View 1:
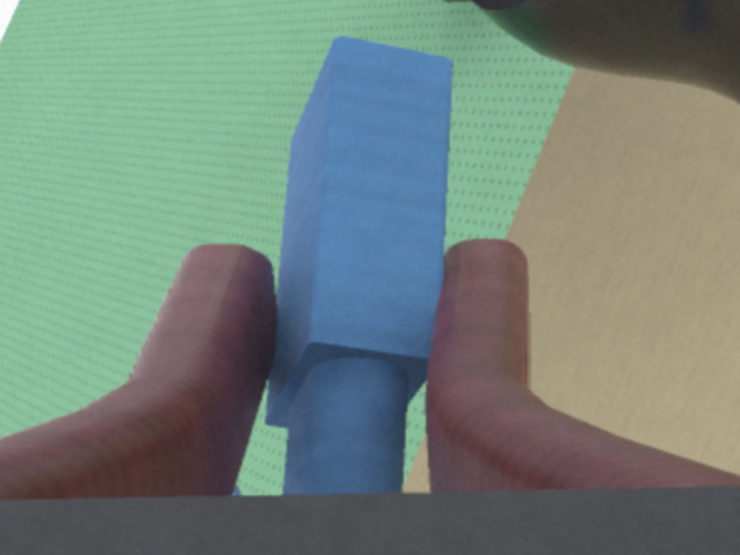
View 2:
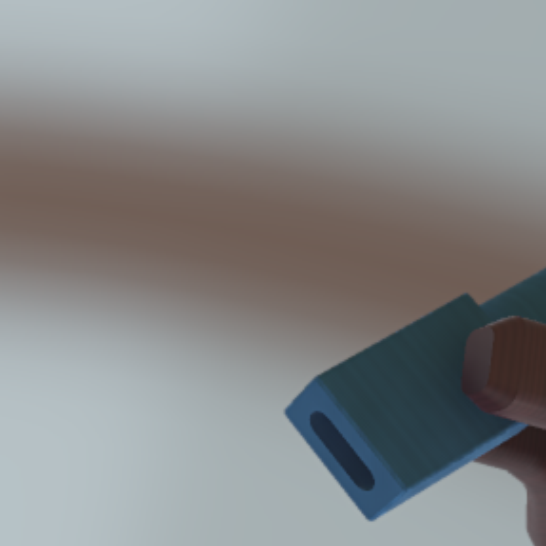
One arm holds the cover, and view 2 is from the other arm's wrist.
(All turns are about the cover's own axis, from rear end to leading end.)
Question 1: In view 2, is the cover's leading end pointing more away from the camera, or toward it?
Toward
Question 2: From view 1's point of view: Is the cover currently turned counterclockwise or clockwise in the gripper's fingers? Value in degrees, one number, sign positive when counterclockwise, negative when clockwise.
-20
